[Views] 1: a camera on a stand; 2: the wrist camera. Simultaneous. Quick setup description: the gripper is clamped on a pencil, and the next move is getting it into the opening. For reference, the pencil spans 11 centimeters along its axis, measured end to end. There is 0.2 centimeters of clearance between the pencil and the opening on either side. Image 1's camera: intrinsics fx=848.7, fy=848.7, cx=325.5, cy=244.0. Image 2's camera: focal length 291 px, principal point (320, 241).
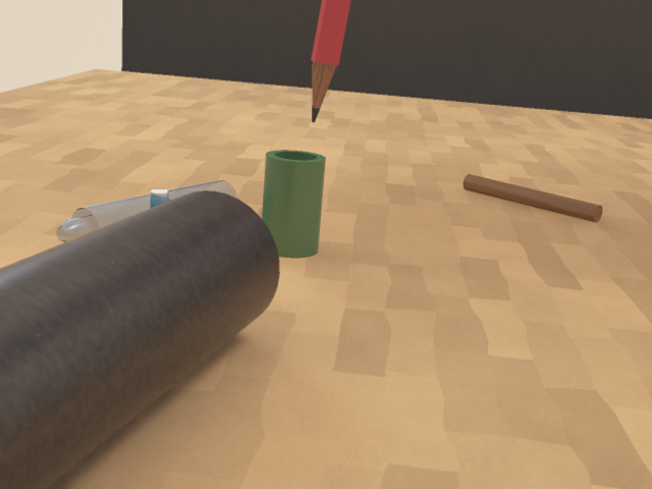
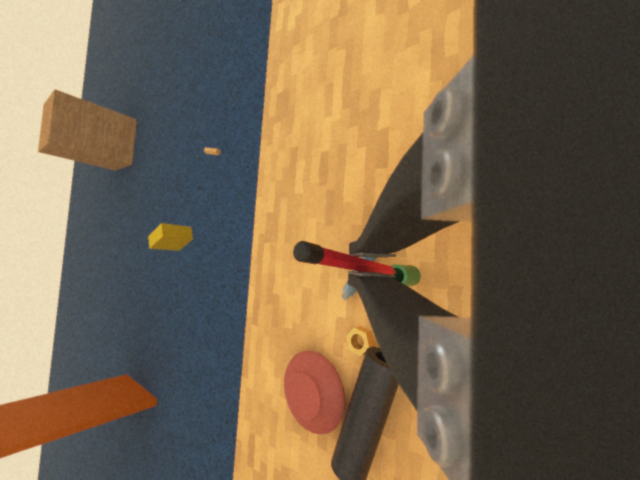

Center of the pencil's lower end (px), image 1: (313, 122)
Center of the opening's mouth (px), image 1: (295, 155)
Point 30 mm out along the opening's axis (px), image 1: (304, 41)
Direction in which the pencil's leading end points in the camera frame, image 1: [-0.19, 0.96, 0.21]
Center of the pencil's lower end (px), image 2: (396, 272)
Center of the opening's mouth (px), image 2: (396, 276)
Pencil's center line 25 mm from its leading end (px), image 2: (383, 269)
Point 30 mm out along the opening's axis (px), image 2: (375, 276)
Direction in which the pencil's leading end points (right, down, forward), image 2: [0.52, 0.16, 0.84]
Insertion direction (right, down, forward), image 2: [0.62, 0.08, 0.78]
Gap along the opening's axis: 9 mm
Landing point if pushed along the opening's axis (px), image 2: (401, 272)
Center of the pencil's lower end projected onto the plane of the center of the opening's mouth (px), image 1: (310, 155)
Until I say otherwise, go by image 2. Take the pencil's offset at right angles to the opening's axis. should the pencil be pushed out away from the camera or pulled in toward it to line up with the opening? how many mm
pushed out away from the camera, 4 mm
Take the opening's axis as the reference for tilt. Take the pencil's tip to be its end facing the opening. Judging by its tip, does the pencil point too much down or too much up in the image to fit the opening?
down
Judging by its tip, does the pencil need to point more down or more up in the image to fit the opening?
up
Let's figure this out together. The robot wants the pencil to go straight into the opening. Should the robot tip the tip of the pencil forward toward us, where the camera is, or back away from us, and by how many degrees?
Forward toward us, 6 degrees.
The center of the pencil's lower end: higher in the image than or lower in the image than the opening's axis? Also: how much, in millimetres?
2 mm higher
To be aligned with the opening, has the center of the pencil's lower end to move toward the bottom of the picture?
Yes
